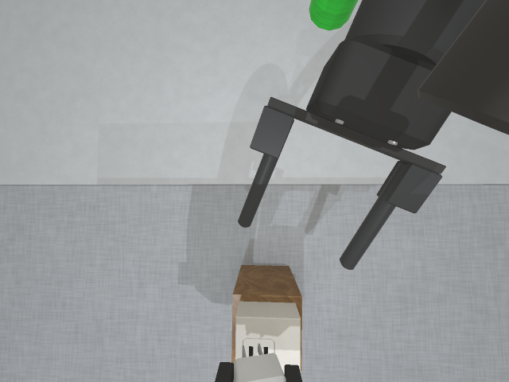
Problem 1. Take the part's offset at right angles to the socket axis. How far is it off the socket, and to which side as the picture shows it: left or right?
6.3 mm to the left
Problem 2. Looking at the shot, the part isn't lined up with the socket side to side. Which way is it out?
Left
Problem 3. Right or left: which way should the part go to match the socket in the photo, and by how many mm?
Right, 6.3 mm
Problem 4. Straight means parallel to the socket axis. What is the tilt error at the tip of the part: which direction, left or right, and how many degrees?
Left, 13°
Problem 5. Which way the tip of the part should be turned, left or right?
It should be turned to the right.
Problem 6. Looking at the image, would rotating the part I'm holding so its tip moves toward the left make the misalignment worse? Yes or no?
Yes
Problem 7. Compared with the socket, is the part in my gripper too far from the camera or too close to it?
It's too close to the camera.
